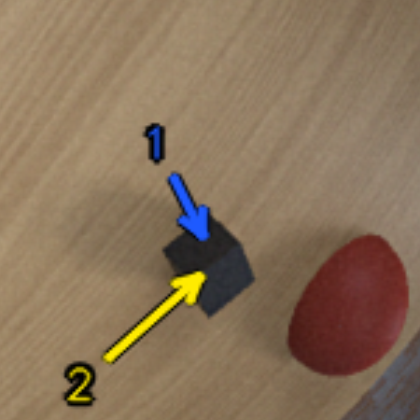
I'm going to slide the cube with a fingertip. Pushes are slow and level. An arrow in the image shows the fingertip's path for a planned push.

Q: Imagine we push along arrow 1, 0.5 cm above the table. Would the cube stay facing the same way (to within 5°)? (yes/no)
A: no
